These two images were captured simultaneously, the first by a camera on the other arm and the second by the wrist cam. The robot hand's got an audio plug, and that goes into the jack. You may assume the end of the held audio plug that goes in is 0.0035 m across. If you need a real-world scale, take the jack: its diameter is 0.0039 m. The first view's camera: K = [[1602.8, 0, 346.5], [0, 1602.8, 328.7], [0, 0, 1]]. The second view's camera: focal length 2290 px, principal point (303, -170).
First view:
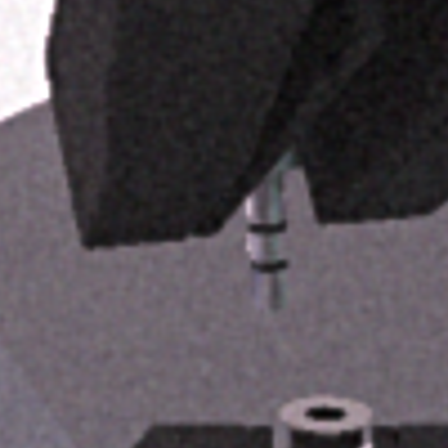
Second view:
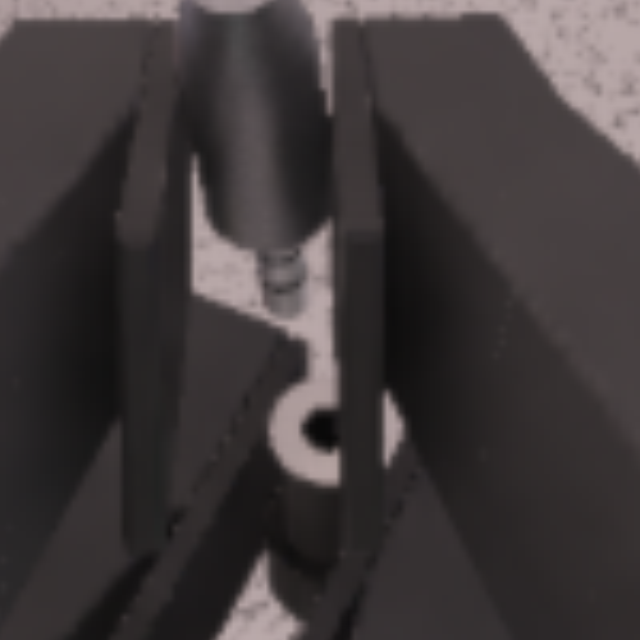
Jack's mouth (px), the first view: (325, 414)
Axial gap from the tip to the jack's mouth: 9 mm
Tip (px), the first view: (272, 310)
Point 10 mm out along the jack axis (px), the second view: (328, 360)
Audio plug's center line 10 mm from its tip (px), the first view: (266, 204)
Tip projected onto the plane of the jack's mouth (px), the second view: (288, 360)
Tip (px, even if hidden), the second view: (287, 301)
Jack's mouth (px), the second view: (327, 429)

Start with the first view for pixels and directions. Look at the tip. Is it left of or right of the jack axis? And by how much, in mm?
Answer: Left, 5 mm

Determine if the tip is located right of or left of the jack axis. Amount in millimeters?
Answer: Left, 5 mm
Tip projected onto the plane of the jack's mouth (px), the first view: (271, 397)
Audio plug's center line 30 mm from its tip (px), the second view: (247, 55)
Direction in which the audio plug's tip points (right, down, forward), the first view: [0.04, 0.94, 0.35]

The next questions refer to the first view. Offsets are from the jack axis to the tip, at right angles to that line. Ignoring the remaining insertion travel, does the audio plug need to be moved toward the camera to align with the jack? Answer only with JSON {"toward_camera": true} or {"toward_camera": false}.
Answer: {"toward_camera": true}

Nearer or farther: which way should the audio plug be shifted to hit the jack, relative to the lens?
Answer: Nearer
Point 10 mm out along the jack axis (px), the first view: (328, 308)
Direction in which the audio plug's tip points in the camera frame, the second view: [0.08, 0.67, 0.74]

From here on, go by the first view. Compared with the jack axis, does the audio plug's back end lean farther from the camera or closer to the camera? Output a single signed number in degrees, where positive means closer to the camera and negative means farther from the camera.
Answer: 2
